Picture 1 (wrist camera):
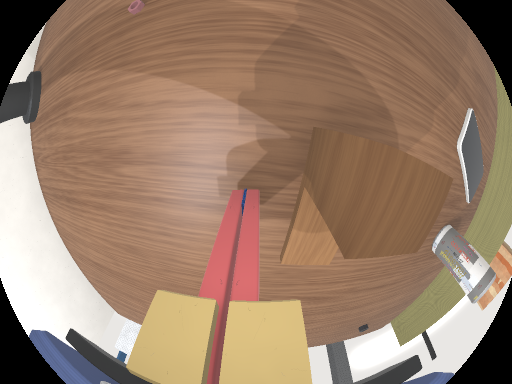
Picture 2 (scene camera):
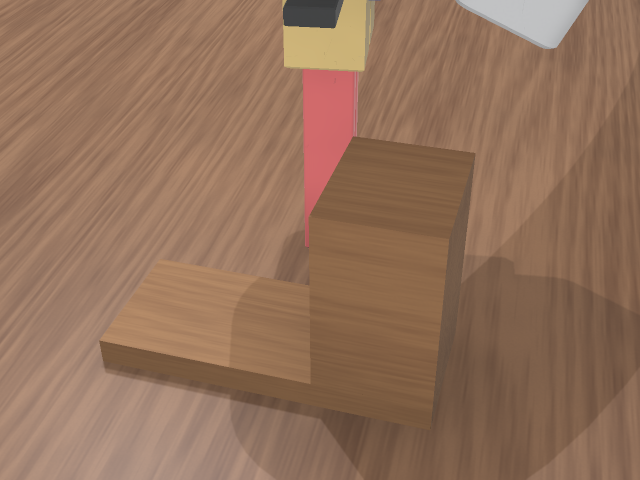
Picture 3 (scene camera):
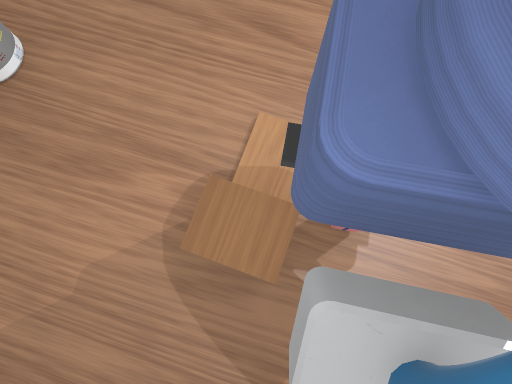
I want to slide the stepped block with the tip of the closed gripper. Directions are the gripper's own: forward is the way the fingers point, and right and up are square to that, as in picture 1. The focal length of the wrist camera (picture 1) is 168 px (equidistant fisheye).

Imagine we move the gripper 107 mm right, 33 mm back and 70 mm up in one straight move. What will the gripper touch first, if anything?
The stepped block

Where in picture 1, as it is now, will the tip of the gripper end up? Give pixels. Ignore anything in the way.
[422, 115]

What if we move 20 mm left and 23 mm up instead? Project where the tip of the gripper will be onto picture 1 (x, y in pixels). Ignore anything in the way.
[215, 170]
